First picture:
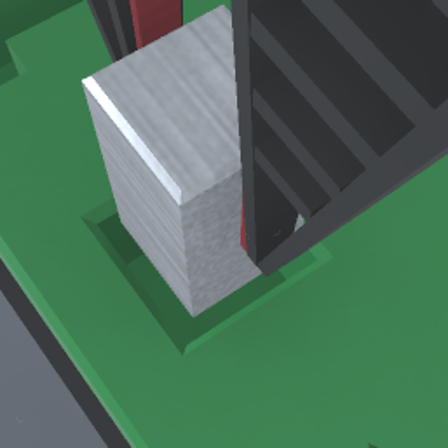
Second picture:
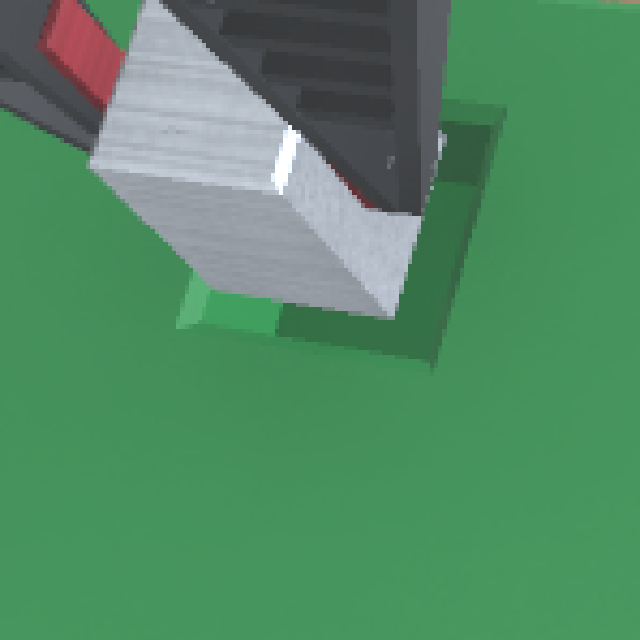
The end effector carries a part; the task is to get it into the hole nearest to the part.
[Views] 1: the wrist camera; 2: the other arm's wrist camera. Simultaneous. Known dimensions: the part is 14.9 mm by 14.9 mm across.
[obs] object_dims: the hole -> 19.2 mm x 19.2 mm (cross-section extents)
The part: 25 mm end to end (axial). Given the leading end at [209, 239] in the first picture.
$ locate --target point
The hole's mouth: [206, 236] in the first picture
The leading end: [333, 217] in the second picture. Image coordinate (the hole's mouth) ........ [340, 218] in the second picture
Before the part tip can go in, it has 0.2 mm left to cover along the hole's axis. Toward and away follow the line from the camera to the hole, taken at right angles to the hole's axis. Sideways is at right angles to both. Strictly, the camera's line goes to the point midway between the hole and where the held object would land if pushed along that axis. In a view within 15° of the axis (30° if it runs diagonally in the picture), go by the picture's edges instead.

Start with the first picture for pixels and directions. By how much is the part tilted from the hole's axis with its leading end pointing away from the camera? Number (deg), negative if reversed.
0
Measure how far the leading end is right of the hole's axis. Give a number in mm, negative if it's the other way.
0.3
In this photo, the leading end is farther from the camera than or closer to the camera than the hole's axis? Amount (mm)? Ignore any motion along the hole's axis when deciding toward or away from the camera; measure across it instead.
Closer, 0.4 mm
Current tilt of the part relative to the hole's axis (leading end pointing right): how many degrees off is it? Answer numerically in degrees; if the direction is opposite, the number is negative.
0
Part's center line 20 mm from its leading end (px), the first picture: [204, 130]
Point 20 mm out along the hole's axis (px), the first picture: [200, 127]
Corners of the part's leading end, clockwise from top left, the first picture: [130, 226], [222, 171], [288, 252], [195, 312]
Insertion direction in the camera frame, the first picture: [-0.05, 0.29, 0.95]
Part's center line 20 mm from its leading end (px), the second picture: [236, 105]
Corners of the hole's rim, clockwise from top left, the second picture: [263, 91], [488, 119], [422, 355], [193, 316]
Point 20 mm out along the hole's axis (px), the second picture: [244, 106]
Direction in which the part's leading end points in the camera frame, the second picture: [0.33, 0.37, 0.87]
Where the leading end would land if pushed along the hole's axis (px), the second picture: [333, 218]
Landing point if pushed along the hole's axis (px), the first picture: [209, 239]
